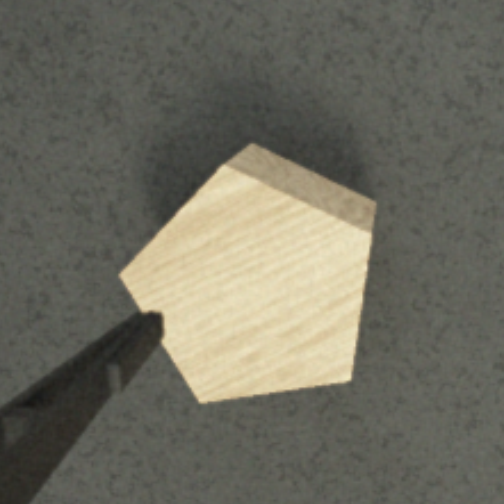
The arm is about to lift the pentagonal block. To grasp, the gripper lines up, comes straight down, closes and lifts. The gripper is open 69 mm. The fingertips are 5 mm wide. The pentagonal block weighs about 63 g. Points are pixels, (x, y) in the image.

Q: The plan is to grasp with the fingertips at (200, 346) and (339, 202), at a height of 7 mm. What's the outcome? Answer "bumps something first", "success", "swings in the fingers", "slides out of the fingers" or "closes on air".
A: bumps something first
